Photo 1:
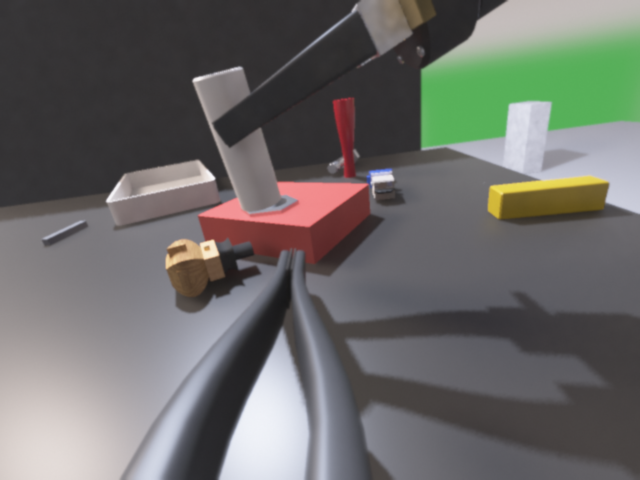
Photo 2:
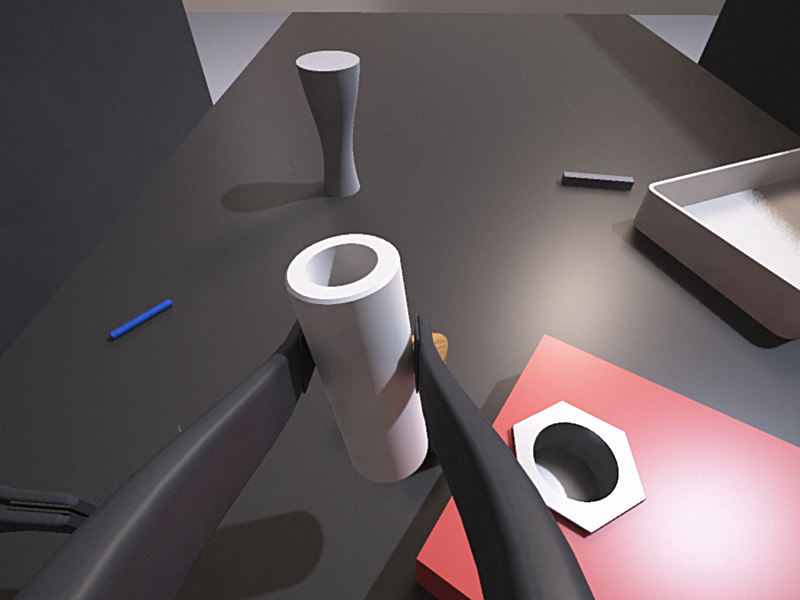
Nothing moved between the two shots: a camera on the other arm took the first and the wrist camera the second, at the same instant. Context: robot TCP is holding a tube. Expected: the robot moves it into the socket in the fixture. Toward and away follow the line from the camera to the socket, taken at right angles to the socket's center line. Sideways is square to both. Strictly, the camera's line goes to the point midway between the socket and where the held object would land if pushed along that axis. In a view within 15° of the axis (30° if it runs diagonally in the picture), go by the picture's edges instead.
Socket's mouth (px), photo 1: (269, 203)
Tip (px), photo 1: (261, 201)
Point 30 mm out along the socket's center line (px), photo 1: (262, 169)
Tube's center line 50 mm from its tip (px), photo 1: (235, 124)
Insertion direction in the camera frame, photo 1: [0.13, 0.91, 0.40]
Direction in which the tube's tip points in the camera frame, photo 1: [0.21, 0.83, 0.51]
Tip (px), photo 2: (388, 444)
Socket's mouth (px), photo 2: (575, 459)
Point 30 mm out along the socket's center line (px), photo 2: (600, 420)
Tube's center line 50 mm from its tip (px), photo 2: (362, 344)
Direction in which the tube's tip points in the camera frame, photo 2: [0.13, 0.76, 0.64]
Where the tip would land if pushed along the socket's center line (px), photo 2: (389, 472)
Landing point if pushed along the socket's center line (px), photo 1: (268, 233)
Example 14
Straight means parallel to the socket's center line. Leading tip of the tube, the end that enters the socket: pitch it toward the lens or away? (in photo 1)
Toward the lens
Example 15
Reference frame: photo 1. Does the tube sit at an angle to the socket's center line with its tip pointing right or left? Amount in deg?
Right, 6°
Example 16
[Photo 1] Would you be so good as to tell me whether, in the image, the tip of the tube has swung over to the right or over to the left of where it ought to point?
It has swung 6° over to the right.
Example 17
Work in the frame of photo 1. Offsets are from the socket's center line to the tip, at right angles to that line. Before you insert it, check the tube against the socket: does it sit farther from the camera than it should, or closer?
Closer
